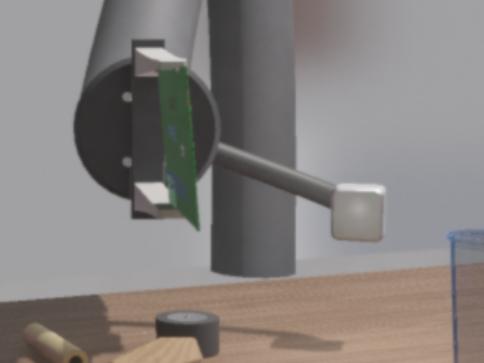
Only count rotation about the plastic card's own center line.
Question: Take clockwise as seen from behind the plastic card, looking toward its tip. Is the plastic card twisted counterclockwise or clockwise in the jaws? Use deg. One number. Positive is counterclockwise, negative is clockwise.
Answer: -5
